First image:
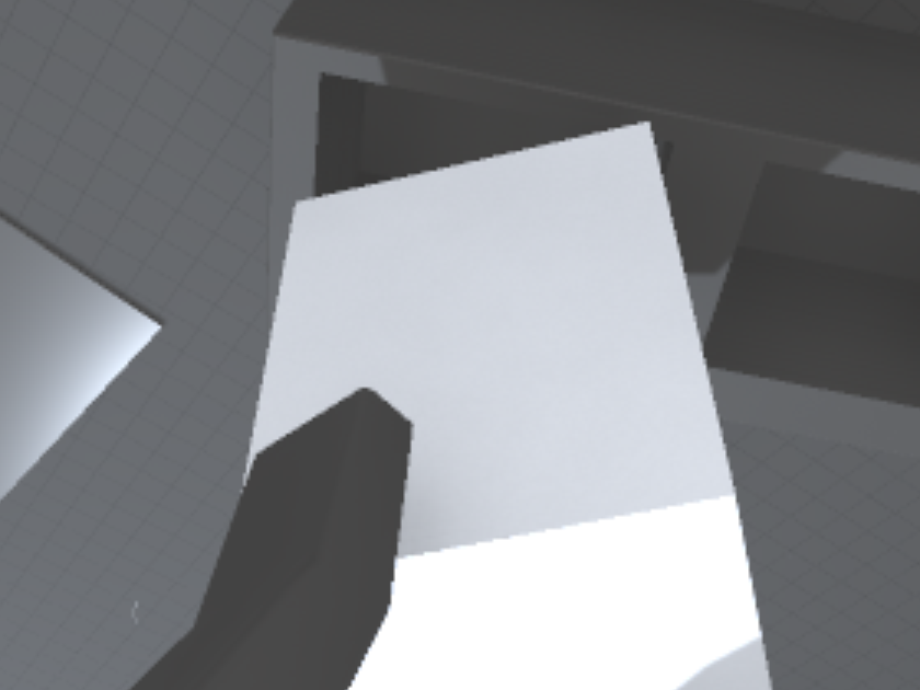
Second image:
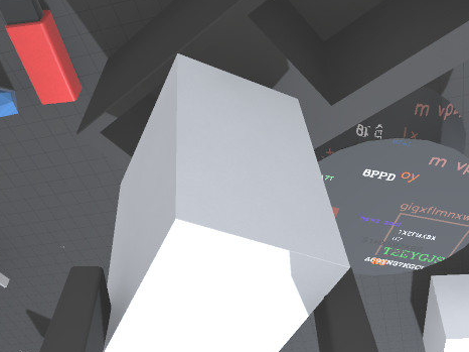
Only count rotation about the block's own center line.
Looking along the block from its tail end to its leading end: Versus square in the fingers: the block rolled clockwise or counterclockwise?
Clockwise
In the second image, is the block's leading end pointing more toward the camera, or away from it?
Away
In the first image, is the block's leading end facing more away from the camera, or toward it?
Away
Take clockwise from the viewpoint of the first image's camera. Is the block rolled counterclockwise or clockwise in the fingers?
Clockwise
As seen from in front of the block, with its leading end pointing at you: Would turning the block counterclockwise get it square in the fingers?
No
